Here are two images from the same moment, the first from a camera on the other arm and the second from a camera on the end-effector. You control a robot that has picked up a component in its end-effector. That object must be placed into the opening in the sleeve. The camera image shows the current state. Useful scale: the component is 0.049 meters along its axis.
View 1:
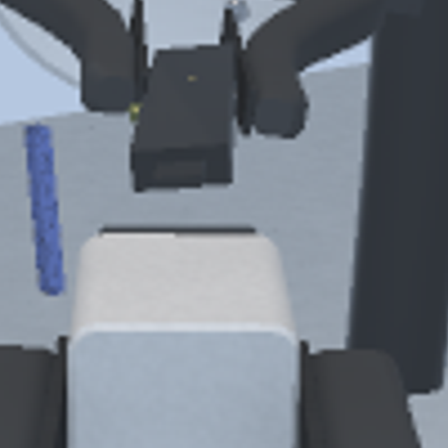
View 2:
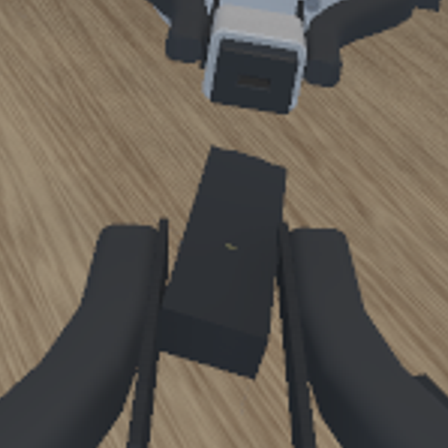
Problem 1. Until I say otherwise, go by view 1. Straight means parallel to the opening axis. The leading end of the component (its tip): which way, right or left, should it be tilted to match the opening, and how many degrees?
Right, 4°

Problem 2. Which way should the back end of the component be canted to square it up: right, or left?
It should be canted left.

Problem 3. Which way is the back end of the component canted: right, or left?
It's canted right.

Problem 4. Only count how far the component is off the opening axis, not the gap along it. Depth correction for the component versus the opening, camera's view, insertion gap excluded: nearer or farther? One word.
nearer

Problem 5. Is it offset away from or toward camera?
Away

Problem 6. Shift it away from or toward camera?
Toward
